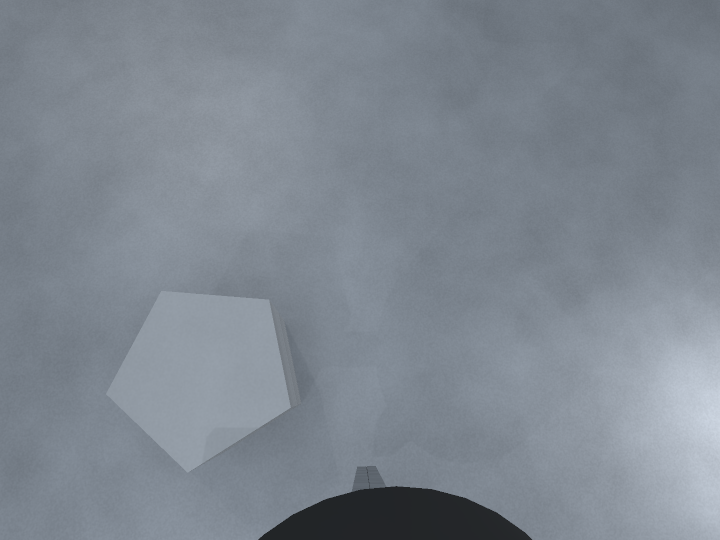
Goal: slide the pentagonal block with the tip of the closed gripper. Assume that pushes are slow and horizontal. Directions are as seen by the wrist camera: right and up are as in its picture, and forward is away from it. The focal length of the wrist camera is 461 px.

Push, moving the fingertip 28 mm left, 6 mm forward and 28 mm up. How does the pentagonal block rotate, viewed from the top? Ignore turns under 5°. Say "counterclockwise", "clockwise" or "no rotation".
counterclockwise

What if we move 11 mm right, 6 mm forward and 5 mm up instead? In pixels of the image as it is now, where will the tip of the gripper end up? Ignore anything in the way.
(399, 455)

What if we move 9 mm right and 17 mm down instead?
(394, 531)
